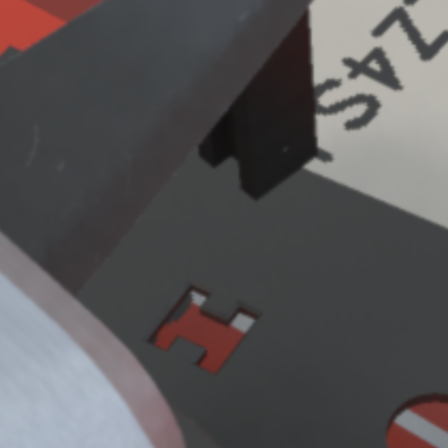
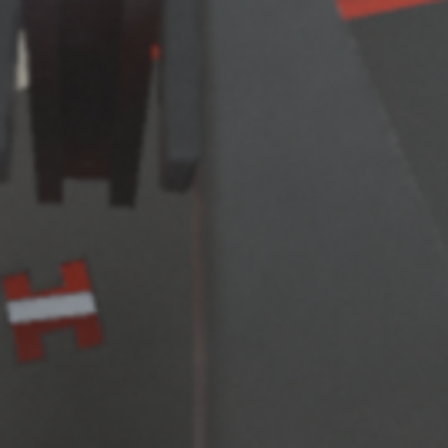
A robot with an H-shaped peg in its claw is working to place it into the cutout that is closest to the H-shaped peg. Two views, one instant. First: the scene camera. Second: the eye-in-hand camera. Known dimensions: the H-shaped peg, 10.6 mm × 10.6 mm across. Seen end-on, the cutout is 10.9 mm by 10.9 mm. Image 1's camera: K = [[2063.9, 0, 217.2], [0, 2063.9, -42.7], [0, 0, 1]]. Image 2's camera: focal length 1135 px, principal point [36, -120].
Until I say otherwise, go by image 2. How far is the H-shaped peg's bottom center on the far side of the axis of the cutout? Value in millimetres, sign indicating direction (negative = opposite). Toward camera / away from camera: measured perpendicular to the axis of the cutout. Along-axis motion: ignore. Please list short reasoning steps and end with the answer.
Image 2: bottom at [87, 159], cutout at [51, 307]
Image 1: bottom at [258, 156], cutout at [202, 325]
Let g be the gap along the axis, d the offset away from image 2's camera, and s the offset to the right in image 2
s ≈ 4.3 mm
In image 2 it looks 15.3 mm out along the axis: 0.24 g + 0.97 d - 0.06 s = 15.3
In image 1 it looks 19.8 mm out along the axis: 0.62 g + 0.49 d - 0.61 s = 19.8
Solving: g = 29.2 mm, d = 8.8 mm
=> +8.8

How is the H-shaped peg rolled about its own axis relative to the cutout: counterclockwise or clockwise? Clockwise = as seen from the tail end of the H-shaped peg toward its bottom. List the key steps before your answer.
Across its bottom, its midline runs from [39, 157] to [135, 161]
Matched to the cutout, that would run from [40, 169] to [133, 149]
So it's rolled about 16° clockwise
=> clockwise

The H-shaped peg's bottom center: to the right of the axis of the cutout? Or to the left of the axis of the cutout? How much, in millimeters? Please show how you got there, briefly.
Bottom at [87, 159], cutout at [51, 307]
Gap along the axis ≈ 29.4 mm
Pushed straight in, it lands at [84, 239]
Its miss has a component of 33.2 px right
Scale that way ≈ 7.68 px/mm
Offset = 33.2 / 7.68 = 4.3 mm
=> 4.3 mm right
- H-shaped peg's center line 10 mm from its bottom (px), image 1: [253, 100]
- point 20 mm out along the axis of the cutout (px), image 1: [190, 227]
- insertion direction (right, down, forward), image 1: [0.07, 0.74, 0.67]
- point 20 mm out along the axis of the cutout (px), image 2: [49, 262]
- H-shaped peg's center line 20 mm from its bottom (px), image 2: [89, 84]
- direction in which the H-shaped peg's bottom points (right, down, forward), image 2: [0.03, 0.57, 0.82]
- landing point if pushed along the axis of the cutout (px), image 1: [270, 304]

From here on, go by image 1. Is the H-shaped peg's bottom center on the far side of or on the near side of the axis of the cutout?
far side

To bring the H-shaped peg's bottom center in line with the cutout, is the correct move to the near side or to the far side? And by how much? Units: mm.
2.4 mm to the near side
